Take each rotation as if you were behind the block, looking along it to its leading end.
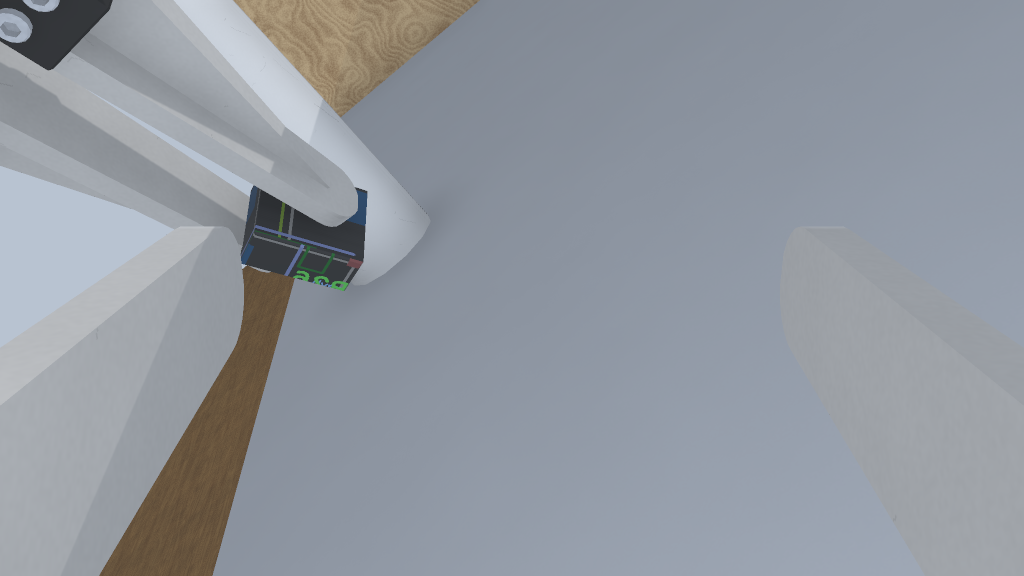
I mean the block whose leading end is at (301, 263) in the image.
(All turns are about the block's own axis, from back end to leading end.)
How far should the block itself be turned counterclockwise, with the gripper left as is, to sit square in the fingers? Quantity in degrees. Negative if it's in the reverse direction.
21
